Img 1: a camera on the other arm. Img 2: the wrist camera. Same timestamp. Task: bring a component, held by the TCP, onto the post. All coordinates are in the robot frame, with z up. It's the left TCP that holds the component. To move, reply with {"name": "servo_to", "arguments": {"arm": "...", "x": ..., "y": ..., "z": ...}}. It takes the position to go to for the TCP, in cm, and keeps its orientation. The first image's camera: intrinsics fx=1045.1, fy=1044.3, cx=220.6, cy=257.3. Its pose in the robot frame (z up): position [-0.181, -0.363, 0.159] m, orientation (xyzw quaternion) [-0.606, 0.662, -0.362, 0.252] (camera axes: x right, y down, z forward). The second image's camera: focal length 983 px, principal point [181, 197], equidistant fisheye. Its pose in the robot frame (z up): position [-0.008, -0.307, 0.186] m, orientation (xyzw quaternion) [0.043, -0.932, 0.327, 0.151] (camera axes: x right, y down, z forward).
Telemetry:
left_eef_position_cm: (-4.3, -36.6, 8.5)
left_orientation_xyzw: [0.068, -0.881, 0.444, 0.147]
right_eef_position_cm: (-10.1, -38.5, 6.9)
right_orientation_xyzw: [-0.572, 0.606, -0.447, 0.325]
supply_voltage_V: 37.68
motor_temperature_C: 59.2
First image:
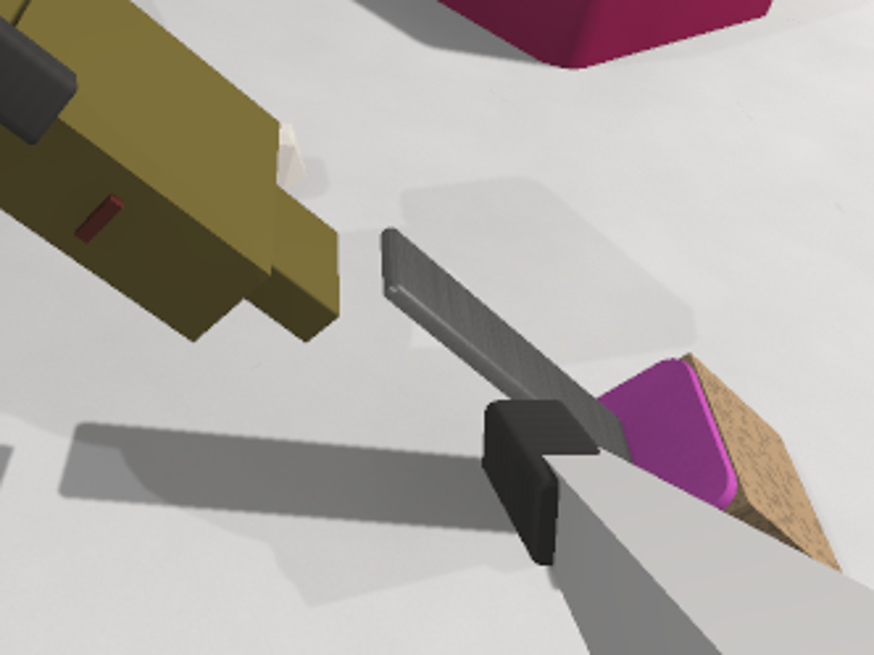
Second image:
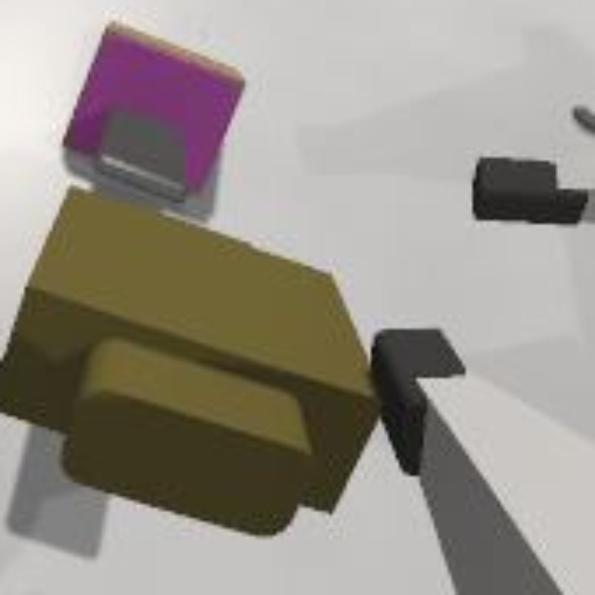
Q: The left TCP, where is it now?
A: (-4.3, -36.6, 8.5)

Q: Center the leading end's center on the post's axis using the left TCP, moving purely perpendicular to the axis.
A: {"name": "servo_to", "arguments": {"arm": "left", "x": -3.3, "y": -37.2, "z": 9.0}}

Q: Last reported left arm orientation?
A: [0.068, -0.881, 0.444, 0.147]
